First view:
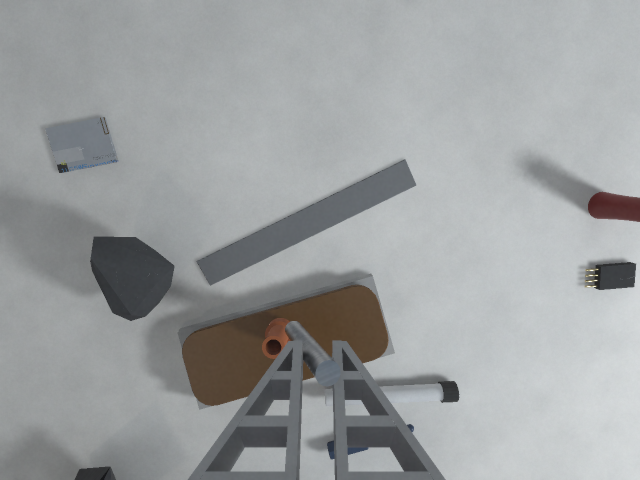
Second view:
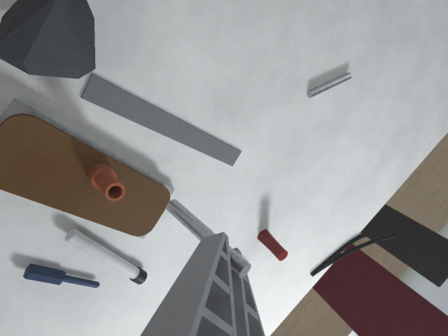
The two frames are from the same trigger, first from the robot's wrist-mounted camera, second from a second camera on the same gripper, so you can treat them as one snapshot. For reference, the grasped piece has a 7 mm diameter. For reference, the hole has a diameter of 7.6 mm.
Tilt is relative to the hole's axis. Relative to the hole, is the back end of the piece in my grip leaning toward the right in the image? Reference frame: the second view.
Yes
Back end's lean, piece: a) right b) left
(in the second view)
a
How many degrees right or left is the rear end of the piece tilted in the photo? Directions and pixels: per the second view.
7° right.
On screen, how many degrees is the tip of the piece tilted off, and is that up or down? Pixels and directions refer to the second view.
12°, up
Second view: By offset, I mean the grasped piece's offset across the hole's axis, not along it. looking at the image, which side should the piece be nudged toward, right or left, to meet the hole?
left
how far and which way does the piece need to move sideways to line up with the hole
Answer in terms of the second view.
19.6 mm left
